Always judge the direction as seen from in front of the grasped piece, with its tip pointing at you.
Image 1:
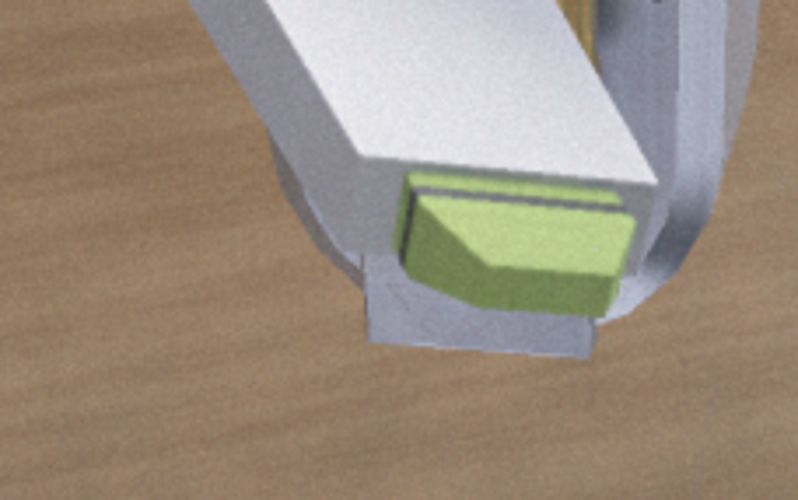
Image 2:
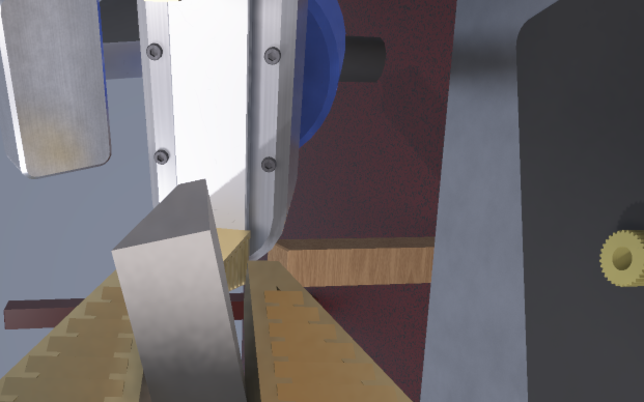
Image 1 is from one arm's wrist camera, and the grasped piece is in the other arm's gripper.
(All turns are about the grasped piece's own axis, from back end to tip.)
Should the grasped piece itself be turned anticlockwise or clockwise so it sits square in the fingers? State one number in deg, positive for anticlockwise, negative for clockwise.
13

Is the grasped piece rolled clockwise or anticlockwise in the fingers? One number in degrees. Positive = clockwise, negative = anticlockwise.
13
